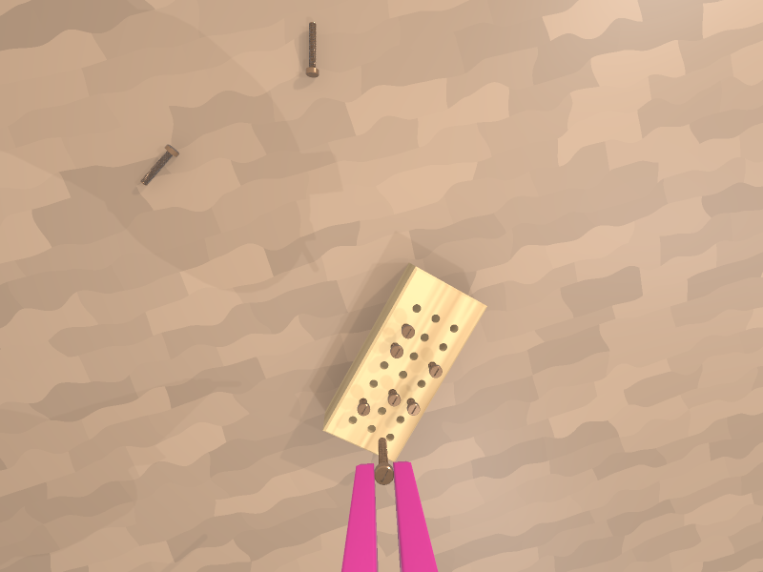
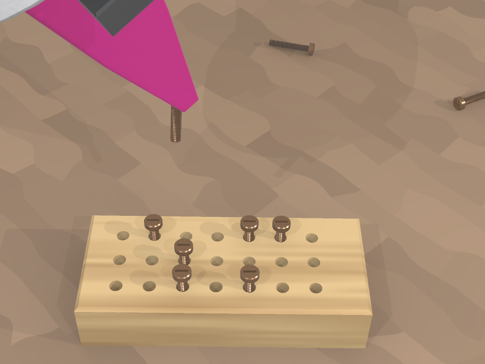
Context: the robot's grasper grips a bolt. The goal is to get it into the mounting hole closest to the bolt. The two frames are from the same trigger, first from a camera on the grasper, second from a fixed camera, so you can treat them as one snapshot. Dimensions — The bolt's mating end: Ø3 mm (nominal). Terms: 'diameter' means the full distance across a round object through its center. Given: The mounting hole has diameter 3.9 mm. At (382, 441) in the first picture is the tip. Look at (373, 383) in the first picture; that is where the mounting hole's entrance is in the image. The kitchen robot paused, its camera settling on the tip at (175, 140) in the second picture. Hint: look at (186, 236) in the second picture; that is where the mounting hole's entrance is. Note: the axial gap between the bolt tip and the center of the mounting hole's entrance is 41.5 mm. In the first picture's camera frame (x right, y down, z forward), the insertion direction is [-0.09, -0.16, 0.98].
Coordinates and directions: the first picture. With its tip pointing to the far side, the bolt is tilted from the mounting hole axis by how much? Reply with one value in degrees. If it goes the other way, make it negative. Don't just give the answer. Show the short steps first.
Tip at (382, 441)
20 mm back along its center line: (384, 475)
If it were straight, that would be at (389, 482)
The difference has a component of 7.1 px to the near side
At about 3.11 px/mm, that's 7.1 / 3.11 = 2.3 mm
Its back end leans asin(2.3 / 20) = 7° that way, so its tip points to the far side
Answer: 7

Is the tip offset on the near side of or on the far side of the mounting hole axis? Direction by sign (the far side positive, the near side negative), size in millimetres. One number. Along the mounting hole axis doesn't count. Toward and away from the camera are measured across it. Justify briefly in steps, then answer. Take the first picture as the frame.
The first picture: tip at (382, 441), mounting hole at (373, 383)
The second picture: tip at (175, 140), mounting hole at (186, 236)
Let g be the gap along the axis, d the offset away from the first picture's camera, and s the offset to the right in the first picture
s ≈ -0.2 mm
In the first picture it looks 19.2 mm out along the axis: 0.42 g + 0.91 d = 19.2
In the second picture it looks 27.0 mm out along the axis: 0.66 g - 0.4 d - 0.63 s = 27.0
Solving: g = 41.8 mm, d = 1.8 mm
Answer: 1.8

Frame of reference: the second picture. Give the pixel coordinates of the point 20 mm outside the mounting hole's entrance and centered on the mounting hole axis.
(183, 192)

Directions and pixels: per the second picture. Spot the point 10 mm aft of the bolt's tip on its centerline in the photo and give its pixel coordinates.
(176, 110)

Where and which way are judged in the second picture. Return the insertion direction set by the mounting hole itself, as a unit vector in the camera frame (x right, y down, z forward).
[-0.02, 0.71, 0.70]

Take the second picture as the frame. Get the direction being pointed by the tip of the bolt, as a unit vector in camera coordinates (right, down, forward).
[-0.08, 0.78, 0.62]

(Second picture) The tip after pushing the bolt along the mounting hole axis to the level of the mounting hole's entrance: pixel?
(181, 238)

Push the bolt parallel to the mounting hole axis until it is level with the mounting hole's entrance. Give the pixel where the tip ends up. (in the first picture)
(373, 387)

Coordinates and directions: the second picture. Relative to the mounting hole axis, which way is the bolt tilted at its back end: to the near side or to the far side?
Far side

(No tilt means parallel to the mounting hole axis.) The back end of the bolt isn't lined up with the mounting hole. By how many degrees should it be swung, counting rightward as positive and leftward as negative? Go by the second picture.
-4°

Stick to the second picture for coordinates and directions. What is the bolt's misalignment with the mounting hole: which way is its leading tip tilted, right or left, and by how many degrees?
Left, 4 degrees
